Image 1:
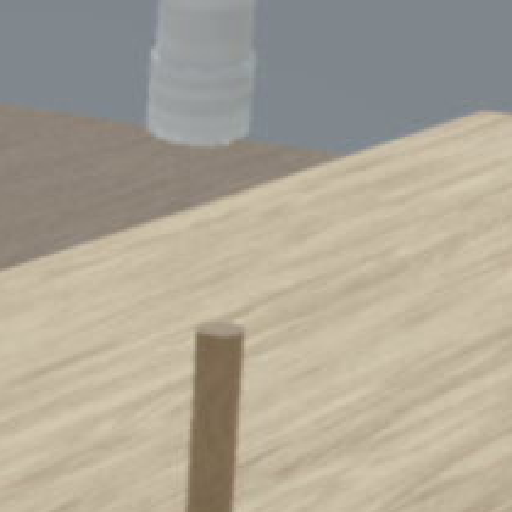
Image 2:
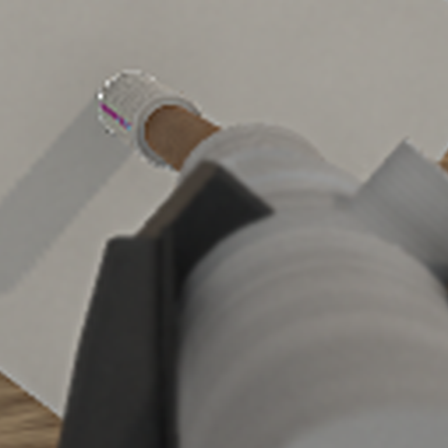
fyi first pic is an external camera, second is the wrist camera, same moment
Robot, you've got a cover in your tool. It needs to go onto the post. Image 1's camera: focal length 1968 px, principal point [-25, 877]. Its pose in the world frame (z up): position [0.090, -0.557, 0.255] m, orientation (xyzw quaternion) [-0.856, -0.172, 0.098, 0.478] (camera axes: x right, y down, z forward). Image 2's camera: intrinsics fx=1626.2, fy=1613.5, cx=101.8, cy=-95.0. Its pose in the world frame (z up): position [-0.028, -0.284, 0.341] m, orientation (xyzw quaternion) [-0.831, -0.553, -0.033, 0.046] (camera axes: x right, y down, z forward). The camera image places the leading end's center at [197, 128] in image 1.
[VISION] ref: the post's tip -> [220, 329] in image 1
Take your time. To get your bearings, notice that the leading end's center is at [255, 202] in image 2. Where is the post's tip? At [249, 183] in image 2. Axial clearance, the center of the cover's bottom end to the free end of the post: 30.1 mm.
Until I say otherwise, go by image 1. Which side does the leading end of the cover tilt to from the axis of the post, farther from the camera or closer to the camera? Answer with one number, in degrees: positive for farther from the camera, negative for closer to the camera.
9
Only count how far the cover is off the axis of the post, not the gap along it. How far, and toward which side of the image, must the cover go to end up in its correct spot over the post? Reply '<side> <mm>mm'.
right 5.2mm
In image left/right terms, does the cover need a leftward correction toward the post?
No
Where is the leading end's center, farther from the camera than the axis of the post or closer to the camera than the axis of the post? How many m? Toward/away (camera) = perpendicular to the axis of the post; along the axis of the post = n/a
Closer, 0.0028 m
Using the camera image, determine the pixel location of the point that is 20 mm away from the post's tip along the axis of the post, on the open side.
[228, 196]
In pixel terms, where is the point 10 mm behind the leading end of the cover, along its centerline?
[202, 58]
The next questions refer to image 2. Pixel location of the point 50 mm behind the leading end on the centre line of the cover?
[335, 420]
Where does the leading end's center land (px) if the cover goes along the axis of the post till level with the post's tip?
[199, 163]
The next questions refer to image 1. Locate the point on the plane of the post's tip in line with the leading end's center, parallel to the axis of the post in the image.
[186, 333]
